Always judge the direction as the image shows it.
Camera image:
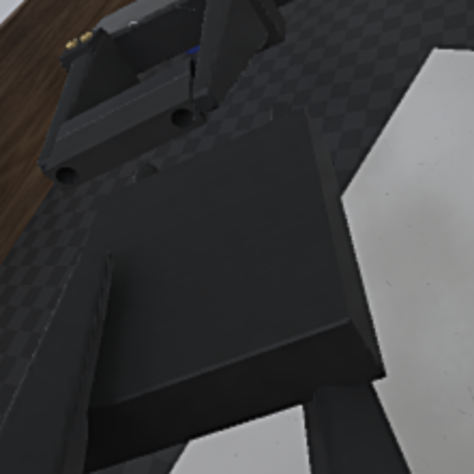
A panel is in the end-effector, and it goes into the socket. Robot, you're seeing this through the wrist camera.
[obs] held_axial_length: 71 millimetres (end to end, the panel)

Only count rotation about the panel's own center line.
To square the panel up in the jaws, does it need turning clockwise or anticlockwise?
clockwise
